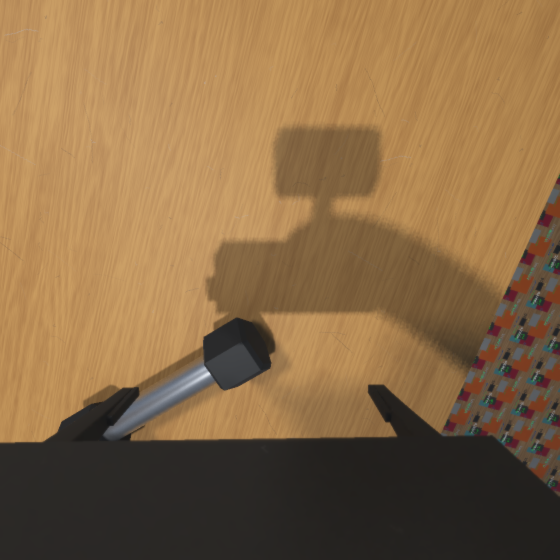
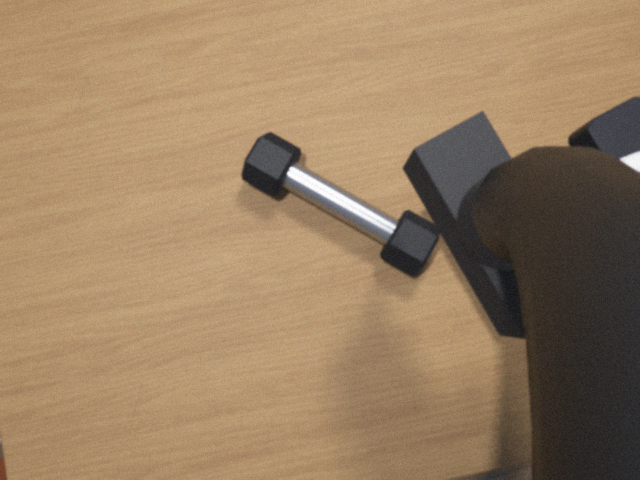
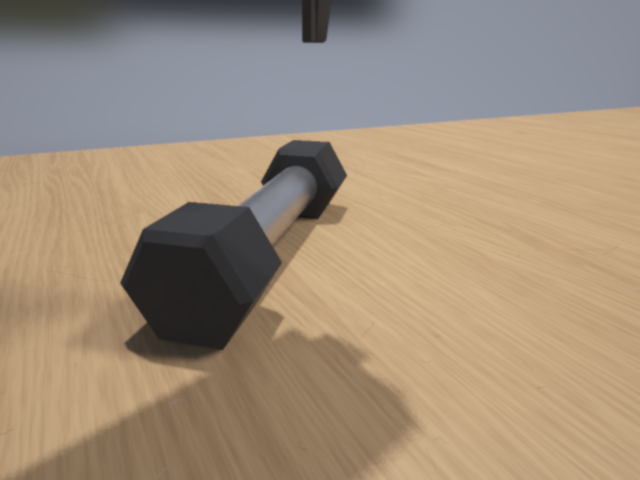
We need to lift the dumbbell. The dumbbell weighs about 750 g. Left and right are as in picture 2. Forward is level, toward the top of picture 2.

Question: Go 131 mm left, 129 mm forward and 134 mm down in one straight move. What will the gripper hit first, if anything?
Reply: The dumbbell
